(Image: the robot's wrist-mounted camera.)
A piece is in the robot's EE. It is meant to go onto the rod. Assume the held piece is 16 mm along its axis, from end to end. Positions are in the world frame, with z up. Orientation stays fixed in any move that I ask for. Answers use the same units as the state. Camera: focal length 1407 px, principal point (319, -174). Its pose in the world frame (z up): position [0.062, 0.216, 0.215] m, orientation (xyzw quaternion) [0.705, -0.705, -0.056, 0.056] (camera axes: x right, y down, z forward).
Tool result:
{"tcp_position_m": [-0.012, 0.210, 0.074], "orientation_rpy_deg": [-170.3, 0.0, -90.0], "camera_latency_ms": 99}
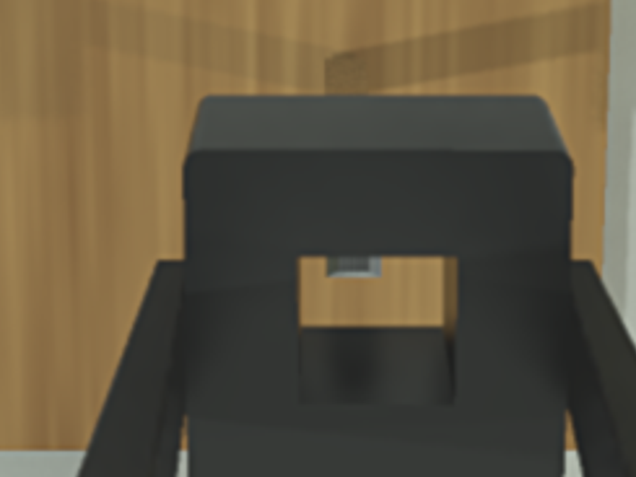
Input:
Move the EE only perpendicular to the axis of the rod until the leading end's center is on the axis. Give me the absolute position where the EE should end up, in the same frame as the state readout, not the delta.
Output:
[-0.012, 0.212, 0.074]
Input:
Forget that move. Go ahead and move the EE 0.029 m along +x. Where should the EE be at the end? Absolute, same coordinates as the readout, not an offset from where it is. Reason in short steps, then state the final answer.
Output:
Now at [-0.012, 0.210, 0.074]
Move by [0.029, 0.000, 0.000]
x: -0.012 + 0.029 = 0.017
y: 0.210 + 0.000 = 0.210
z: 0.074 + 0.000 = 0.074
So: [0.017, 0.210, 0.074]
